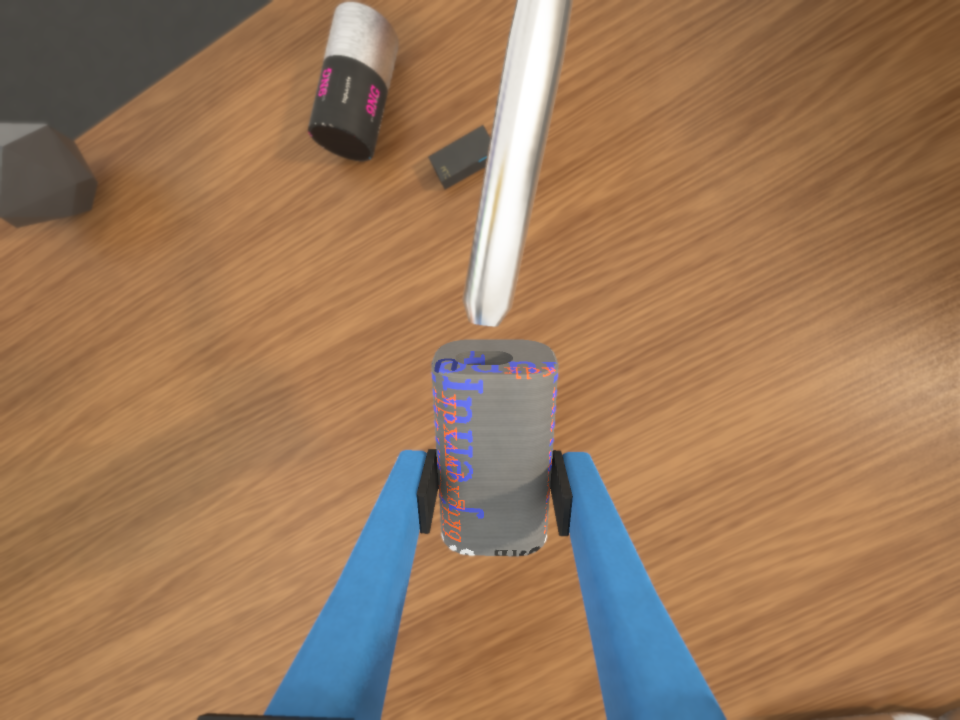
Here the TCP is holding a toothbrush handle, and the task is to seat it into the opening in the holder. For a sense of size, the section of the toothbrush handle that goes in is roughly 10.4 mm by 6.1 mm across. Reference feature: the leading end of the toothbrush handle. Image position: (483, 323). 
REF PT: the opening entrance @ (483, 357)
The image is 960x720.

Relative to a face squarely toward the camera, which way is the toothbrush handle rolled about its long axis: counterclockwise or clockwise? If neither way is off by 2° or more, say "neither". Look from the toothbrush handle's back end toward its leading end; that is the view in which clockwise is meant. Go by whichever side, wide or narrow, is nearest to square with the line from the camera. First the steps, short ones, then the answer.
Across its leading end, its midline runs from (469, 322) to (496, 324)
Square to the camera, that would run from (468, 320) to (498, 326)
So it's rolled about 29° counterclockwise
Final answer: Counterclockwise
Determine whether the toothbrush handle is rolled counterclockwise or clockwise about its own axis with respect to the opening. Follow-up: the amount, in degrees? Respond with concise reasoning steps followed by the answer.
Across its leading end, its midline runs from (469, 322) to (496, 324)
Matched to the opening, that would run from (468, 320) to (498, 326)
So it's rolled about 28° counterclockwise
Final answer: 28° counterclockwise
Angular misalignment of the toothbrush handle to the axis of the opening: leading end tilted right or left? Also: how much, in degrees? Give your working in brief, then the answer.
Leading end at (483, 323)
30 mm back along its center line: (515, 159)
If it were straight, that would be at (482, 152)
The difference has a component of 33.9 px right
At about 5.79 px/mm, that's 33.9 / 5.79 = 5.9 mm
Its back end leans asin(5.9 / 30) = 11° that way, so its leading end points left
Final answer: 11° left
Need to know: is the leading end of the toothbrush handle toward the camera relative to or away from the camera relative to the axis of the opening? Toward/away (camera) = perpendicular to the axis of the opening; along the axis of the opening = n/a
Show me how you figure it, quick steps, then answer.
Leading end at (483, 323), opening at (483, 357)
Gap along the axis ≈ 9.9 mm
Pushed straight in, it lands at (483, 370)
Its miss has a component of 12.5 px toward the camera
Scale that way ≈ 1.78 px/mm
Offset = 12.5 / 1.78 = 7.0 mm
Final answer: Toward
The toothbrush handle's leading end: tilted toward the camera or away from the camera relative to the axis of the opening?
Toward
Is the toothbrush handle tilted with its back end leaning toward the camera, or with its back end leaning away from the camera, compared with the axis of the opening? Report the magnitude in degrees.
7° away
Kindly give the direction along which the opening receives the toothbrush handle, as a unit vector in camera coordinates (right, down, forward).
[0.01, 0.93, 0.37]
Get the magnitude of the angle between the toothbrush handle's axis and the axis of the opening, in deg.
13
